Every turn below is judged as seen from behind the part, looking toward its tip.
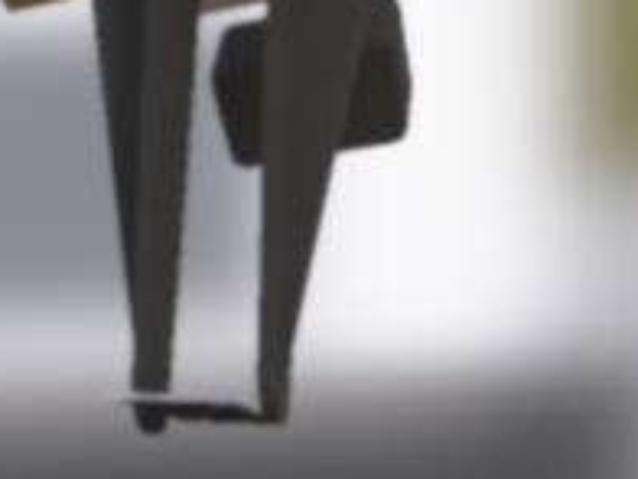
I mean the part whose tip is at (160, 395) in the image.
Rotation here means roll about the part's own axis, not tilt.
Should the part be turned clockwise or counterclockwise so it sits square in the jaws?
clockwise
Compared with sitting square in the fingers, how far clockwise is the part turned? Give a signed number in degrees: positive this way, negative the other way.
-7
